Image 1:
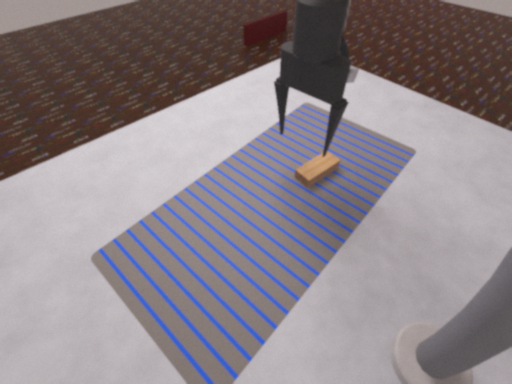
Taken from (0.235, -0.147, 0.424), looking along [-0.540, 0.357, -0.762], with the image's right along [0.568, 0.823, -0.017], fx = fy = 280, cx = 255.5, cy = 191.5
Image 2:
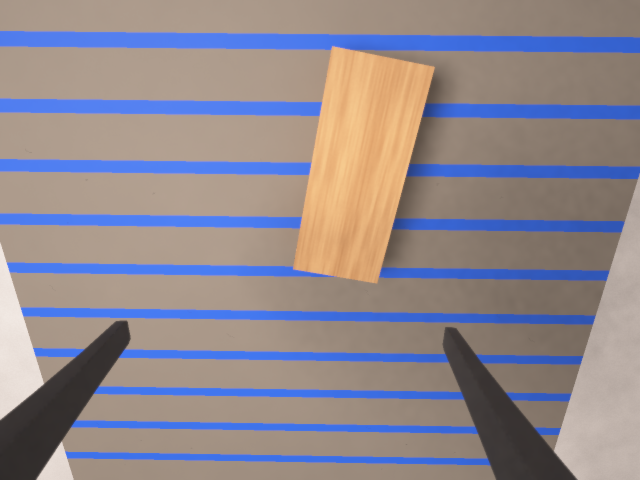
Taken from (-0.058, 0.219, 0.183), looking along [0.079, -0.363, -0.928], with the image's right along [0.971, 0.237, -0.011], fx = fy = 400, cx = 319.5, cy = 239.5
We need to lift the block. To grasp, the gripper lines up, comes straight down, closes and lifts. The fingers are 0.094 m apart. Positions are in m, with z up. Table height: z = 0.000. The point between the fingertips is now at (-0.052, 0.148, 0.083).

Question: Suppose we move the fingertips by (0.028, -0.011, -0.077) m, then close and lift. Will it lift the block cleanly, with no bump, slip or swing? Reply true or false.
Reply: false
